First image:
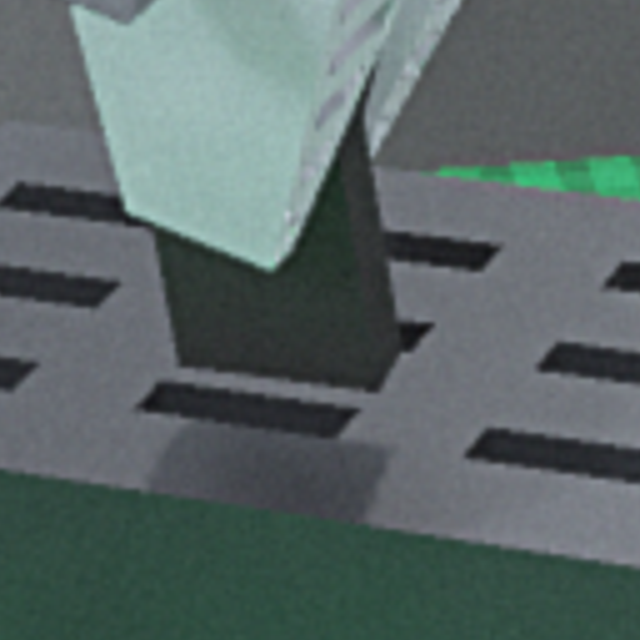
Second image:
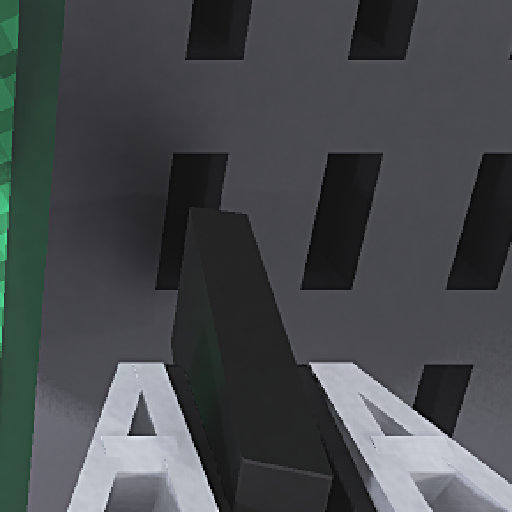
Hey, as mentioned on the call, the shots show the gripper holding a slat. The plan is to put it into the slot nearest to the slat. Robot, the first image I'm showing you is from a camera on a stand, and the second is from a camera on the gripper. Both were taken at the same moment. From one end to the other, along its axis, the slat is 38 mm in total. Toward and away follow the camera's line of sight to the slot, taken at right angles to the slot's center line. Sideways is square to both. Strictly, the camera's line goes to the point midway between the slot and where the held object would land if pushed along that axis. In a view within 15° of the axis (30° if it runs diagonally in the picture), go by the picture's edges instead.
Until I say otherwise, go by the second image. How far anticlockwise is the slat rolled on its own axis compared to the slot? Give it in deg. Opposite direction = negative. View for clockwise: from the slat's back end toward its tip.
0
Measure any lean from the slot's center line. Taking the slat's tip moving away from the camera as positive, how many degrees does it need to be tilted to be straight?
-8°
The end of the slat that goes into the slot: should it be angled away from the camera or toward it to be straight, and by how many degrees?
Toward the camera, 8°
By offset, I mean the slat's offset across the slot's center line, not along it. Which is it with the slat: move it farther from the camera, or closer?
Move it closer to the camera, 4.3 mm.
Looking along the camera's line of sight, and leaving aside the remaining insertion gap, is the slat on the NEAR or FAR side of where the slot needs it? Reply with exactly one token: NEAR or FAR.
FAR
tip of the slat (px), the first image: [290, 359]
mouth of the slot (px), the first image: [246, 409]
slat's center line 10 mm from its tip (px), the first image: [275, 277]
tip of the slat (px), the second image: [207, 280]
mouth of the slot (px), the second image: [190, 223]
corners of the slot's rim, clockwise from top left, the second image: [173, 152], [228, 152], [206, 289], [155, 289]
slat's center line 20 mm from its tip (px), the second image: [232, 401]
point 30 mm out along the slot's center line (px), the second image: [303, 407]
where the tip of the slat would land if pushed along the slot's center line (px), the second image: [191, 252]
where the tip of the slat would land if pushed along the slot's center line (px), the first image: [293, 412]
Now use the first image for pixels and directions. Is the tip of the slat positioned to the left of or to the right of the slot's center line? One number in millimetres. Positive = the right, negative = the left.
4.5
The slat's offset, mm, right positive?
4.5 mm
